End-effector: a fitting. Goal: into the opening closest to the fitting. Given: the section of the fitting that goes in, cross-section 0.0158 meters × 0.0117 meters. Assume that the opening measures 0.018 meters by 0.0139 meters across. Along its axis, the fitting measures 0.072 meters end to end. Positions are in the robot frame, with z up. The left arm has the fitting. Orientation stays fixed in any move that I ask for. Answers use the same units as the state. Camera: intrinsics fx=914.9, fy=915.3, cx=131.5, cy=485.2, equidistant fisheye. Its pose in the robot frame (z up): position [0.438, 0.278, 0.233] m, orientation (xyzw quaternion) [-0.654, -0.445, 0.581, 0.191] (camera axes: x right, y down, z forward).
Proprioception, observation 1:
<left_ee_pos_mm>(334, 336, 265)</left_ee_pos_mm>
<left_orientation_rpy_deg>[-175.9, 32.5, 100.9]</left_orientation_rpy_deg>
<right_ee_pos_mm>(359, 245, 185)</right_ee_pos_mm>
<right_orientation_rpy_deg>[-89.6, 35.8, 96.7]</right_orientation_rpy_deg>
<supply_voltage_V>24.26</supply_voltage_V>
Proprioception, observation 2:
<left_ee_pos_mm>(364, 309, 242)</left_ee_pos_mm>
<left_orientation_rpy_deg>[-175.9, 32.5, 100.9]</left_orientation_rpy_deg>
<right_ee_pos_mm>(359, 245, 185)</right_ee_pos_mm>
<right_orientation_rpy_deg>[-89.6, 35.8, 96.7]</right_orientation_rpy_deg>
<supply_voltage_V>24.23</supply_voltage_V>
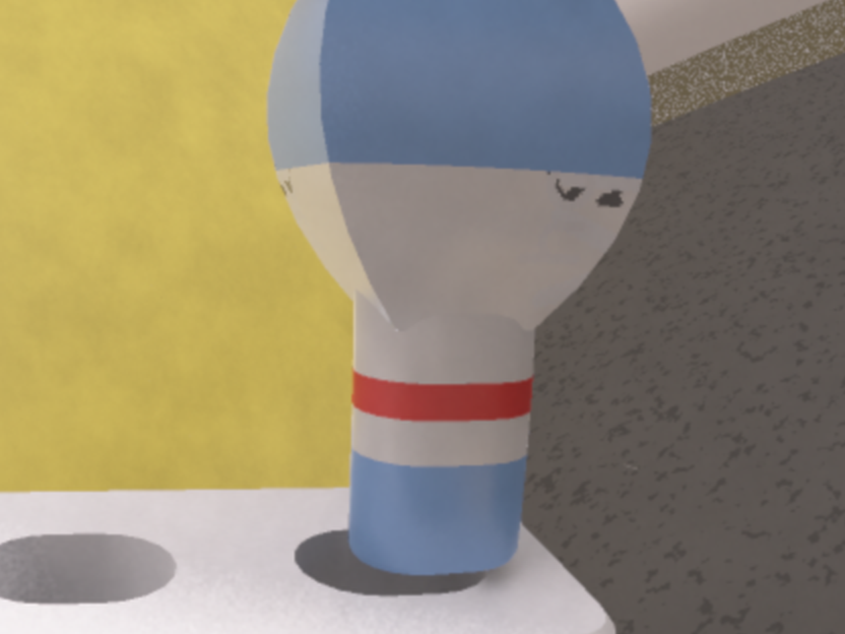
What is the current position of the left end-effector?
(364, 309, 242)

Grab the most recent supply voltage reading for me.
24.23 V
